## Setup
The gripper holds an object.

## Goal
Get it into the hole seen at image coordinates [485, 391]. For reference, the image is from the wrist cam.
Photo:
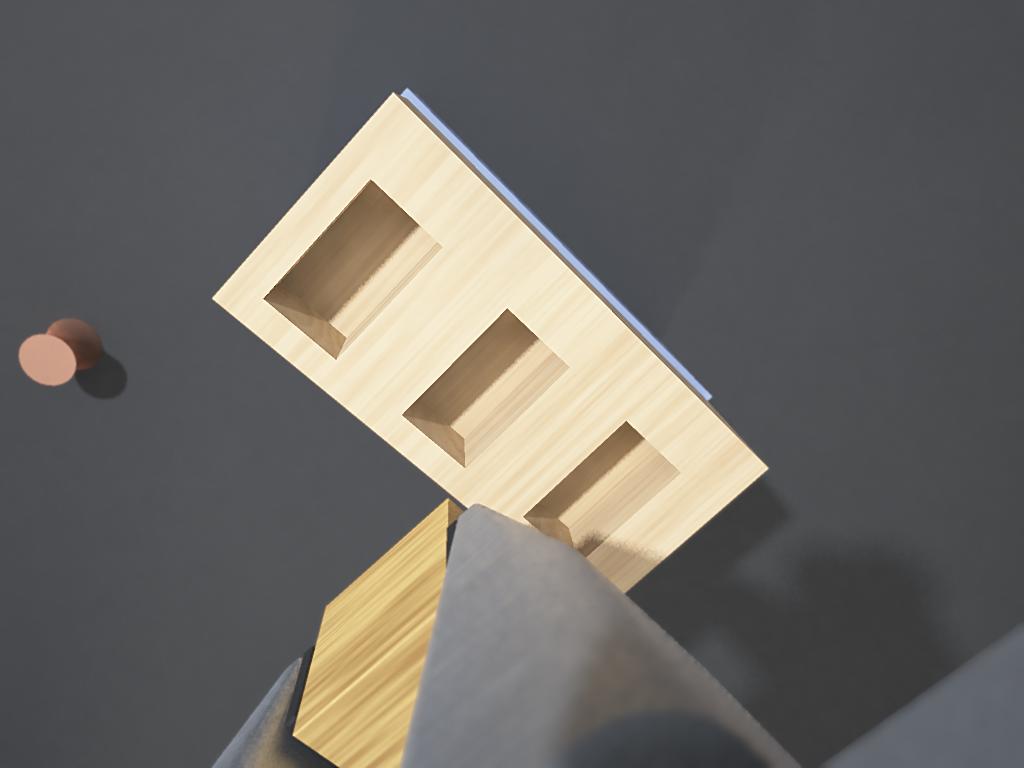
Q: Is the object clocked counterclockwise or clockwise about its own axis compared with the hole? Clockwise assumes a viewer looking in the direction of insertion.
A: Clockwise
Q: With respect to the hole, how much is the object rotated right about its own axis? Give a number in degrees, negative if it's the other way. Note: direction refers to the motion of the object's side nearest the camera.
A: 2
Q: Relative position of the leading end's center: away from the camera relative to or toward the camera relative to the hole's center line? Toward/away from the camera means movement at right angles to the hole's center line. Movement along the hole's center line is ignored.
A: Away
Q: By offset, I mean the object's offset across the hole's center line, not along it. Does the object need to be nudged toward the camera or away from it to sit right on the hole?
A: Toward it
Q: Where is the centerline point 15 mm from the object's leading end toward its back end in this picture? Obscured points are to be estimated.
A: [417, 641]
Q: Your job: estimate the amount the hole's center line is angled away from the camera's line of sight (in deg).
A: 20°
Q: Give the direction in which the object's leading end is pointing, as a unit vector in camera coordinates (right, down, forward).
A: [-0.08, -0.34, 0.94]
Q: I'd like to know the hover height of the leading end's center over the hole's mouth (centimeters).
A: 3.05 cm
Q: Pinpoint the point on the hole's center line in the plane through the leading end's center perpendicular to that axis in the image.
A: [493, 458]
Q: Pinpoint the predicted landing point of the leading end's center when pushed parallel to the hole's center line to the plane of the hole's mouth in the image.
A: [427, 494]
